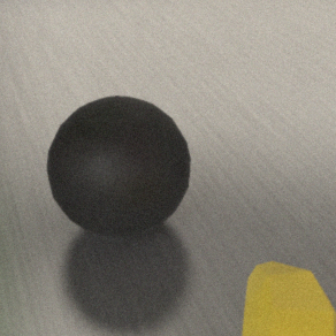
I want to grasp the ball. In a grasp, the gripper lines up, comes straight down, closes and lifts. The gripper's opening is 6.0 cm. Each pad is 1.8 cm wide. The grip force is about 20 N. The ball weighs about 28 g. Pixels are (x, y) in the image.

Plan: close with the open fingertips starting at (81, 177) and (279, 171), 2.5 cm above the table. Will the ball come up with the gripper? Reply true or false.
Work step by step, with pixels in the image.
Way in: a finger hits the ball at (77, 119).
Answer: false
